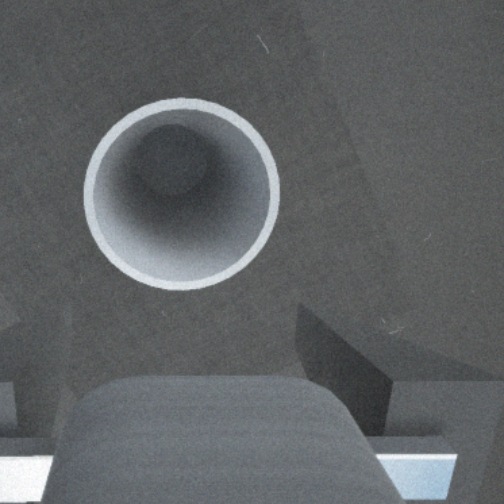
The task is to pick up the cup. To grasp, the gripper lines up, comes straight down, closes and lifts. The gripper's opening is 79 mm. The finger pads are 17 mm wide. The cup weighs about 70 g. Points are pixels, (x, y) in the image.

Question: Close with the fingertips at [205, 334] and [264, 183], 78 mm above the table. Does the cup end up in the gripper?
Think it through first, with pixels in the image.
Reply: Way in: a finger hits the cup at [269, 194].
Answer: No
